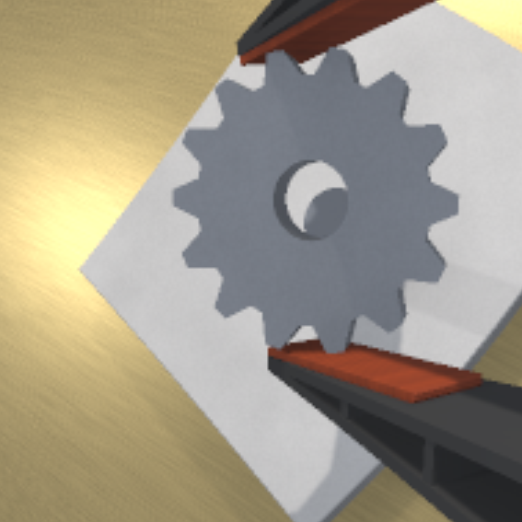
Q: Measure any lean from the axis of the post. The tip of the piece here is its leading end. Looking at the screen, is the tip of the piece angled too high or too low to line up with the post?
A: Too high
